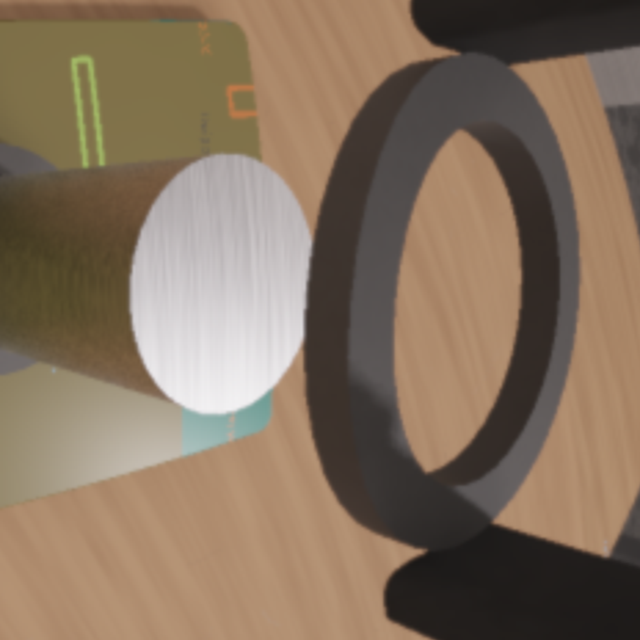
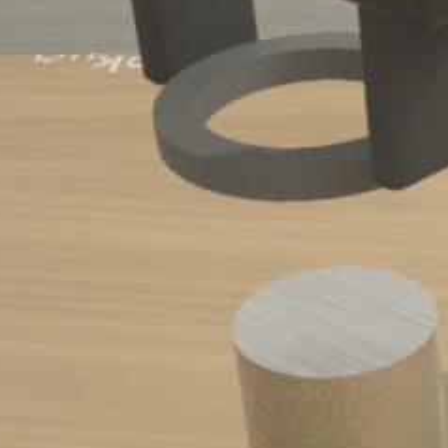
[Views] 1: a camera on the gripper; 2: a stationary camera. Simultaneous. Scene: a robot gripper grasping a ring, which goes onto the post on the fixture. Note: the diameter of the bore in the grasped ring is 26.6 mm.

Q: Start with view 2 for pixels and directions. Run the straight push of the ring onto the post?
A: Yes. It's lined up and straight, so slide it straight on.

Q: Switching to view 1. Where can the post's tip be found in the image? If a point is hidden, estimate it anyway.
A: [231, 284]

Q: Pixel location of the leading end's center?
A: [447, 301]

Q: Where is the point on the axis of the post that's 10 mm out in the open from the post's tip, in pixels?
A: [303, 291]

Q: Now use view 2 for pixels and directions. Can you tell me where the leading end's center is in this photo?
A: [313, 128]

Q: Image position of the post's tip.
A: [334, 319]

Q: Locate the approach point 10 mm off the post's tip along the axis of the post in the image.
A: [327, 250]

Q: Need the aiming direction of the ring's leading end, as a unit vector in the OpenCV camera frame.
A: [0.06, 0.81, 0.58]

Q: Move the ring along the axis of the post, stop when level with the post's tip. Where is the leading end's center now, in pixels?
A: [333, 318]

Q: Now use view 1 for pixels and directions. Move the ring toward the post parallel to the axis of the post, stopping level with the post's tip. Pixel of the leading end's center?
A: [232, 281]
